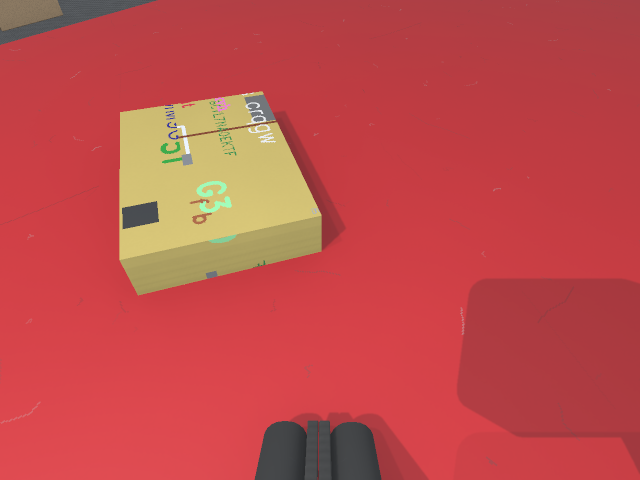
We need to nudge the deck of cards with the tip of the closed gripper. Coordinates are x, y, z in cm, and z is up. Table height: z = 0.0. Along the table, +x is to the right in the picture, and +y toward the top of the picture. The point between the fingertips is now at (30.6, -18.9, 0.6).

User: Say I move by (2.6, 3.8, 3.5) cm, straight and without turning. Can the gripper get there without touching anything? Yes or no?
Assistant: Yes

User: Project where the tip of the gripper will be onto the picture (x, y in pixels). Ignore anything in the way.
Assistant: (432, 212)

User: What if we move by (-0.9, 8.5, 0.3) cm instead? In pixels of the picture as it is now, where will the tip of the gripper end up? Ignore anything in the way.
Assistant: (293, 188)

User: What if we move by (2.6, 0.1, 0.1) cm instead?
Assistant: (432, 430)
